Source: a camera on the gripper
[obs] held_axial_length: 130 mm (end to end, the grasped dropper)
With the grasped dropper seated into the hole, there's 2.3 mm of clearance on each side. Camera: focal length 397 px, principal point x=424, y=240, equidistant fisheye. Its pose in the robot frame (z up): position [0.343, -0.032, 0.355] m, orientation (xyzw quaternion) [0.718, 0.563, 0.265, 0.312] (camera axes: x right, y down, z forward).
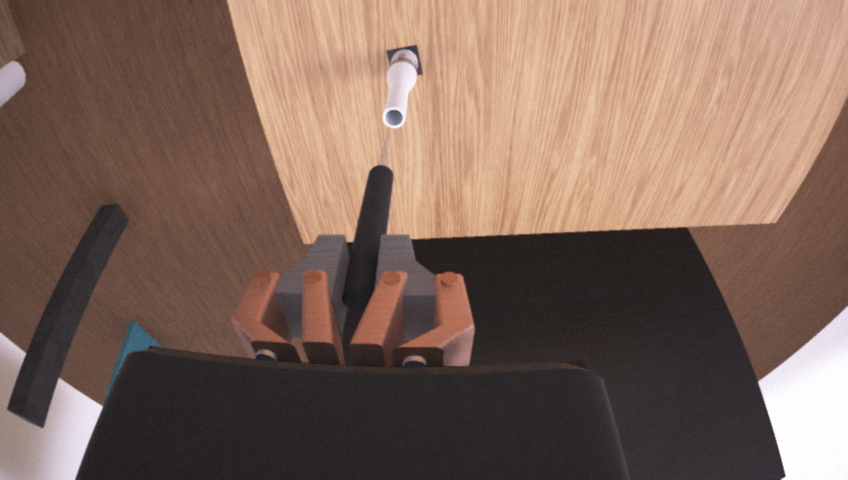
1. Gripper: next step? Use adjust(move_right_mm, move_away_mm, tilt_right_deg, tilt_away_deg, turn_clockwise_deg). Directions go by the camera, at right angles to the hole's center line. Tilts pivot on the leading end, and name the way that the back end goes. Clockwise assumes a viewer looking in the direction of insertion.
adjust(1.2, 1.2, 0, 0, 0)

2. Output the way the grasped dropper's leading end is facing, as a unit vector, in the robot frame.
[0.16, -0.01, -0.99]

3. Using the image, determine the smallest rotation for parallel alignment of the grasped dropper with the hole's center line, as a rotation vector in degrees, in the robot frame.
[0, 0, 0]

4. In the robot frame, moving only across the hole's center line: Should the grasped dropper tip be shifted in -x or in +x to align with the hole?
+x

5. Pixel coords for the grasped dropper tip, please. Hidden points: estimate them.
x=390, y=126

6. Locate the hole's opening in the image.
x=394, y=117

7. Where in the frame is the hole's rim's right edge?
x=402, y=119

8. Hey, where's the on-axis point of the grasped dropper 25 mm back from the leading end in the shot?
x=386, y=145

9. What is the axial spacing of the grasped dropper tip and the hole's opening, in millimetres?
17.7

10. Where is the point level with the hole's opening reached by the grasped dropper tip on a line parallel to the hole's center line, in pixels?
x=392, y=115

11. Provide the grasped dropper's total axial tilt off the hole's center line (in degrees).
0
